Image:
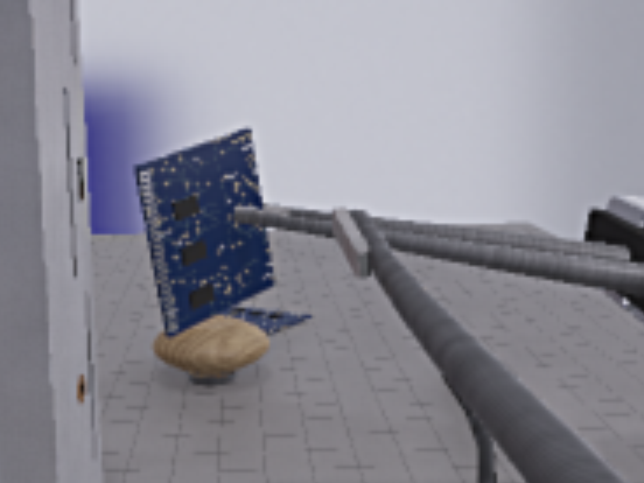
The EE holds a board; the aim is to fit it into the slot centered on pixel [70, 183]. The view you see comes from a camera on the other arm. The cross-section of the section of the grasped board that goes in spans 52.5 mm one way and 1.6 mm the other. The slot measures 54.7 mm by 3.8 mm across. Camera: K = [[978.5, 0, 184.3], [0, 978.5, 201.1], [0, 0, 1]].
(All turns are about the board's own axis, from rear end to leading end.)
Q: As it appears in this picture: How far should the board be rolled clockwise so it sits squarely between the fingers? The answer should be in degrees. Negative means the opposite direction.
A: -10

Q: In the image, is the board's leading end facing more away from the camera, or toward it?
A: toward

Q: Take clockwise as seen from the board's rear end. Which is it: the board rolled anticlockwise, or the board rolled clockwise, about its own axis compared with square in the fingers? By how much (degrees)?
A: anticlockwise, 10°

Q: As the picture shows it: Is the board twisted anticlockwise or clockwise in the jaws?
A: clockwise
